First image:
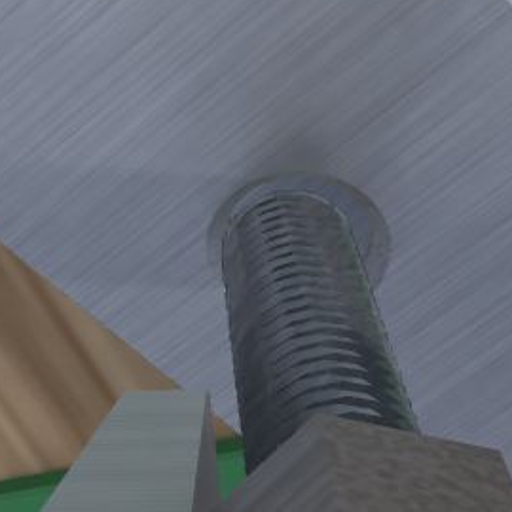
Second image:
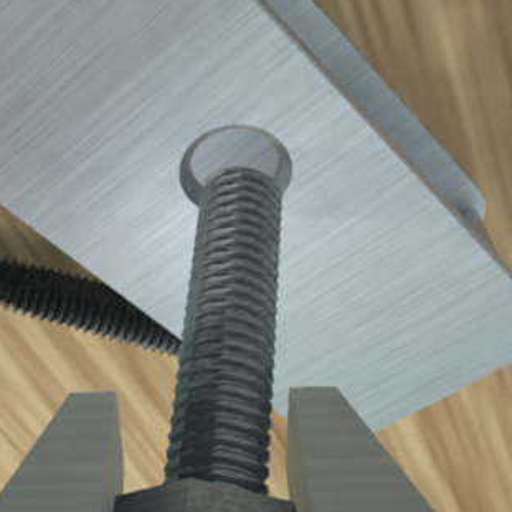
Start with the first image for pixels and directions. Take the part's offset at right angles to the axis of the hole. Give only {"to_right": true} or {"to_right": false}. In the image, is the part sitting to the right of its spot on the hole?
{"to_right": false}
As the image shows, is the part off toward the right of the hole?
No
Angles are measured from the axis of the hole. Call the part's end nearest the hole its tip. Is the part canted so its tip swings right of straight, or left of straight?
Left
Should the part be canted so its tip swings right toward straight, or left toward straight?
Right
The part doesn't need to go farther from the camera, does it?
Yes, it does.
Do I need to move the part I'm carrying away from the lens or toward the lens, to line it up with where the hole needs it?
I need to move it away from the lens.
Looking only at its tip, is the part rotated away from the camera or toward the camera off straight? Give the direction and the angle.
Away from the camera, 13°
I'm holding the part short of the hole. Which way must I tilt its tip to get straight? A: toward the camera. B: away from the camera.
A
